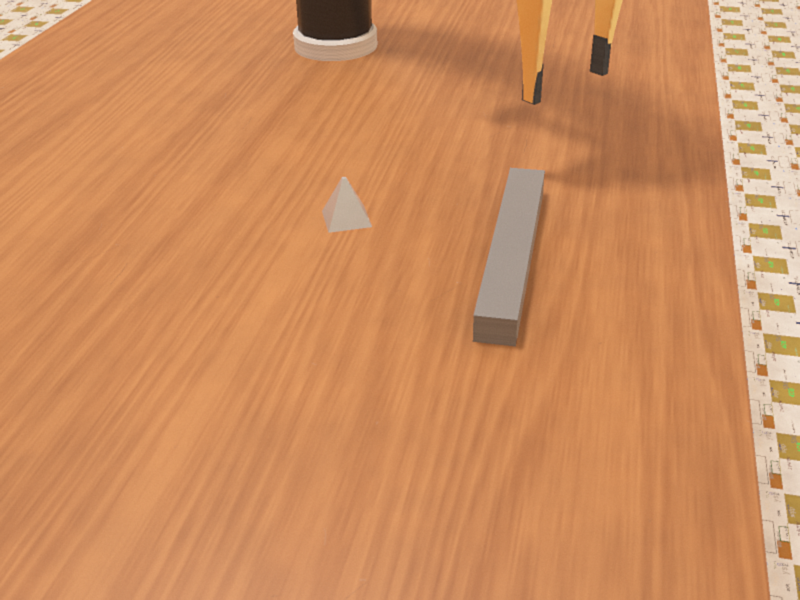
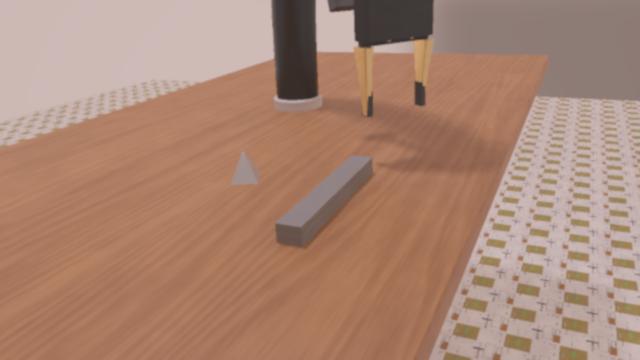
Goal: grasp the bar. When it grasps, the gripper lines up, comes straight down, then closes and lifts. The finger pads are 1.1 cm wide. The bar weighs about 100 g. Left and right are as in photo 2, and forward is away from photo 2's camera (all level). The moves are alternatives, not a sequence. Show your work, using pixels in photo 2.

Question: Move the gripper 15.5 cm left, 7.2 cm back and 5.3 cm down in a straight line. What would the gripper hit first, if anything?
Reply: Path of the gripper's tip: [394, 110] to [273, 174]
Height above the table: 6.4 cm to 1.1 cm
Nothing is in the way.
Answer: Nothing

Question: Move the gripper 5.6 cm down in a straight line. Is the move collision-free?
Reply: Path of the gripper's tip: [394, 110] to [394, 151]
Height above the table: 6.4 cm to 0.8 cm
Nothing is in the way.
Answer: Yes

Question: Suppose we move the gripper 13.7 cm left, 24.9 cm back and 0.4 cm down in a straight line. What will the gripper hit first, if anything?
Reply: Path of the gripper's tip: [394, 110] to [273, 194]
Height above the table: 6.4 cm to 6.0 cm
Nothing is in the way.
Answer: Nothing
